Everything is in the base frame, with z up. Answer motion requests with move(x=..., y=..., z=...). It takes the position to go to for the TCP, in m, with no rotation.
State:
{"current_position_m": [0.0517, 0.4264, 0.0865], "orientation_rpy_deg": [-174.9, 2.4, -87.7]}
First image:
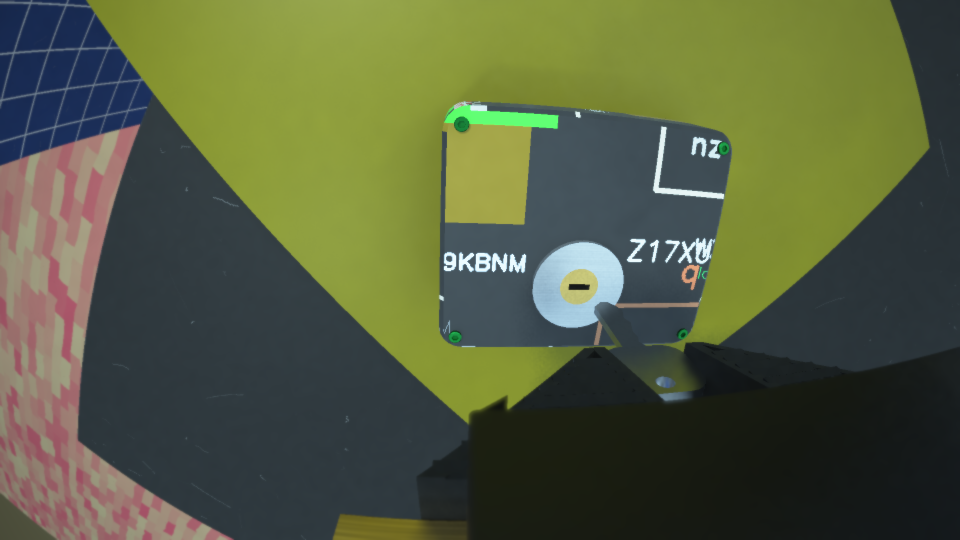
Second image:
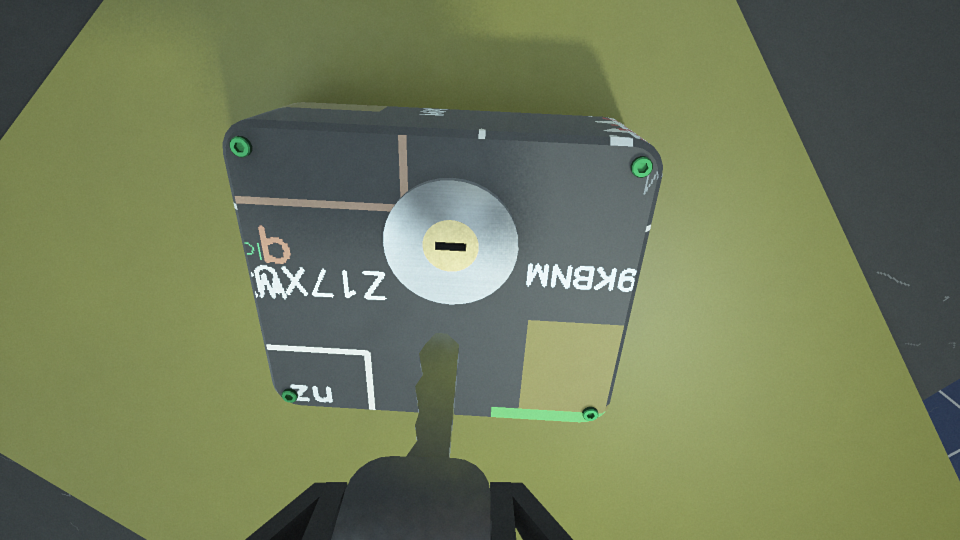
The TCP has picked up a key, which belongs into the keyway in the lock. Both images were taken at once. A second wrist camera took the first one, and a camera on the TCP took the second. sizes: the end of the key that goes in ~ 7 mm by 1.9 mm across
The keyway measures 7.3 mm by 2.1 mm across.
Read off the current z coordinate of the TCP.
0.0865 m
